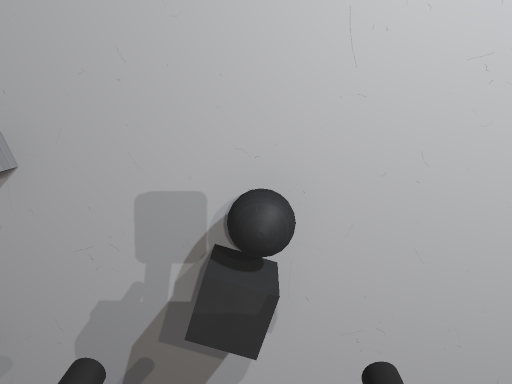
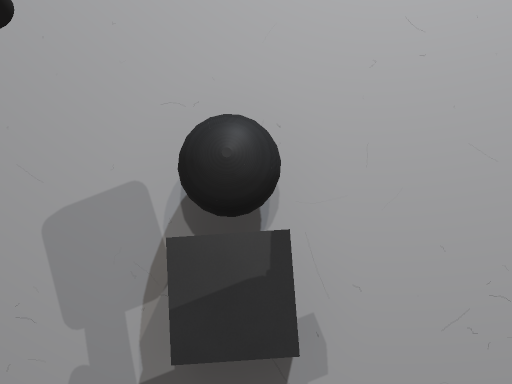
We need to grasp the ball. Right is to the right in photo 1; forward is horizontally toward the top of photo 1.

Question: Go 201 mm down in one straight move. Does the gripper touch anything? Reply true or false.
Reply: false
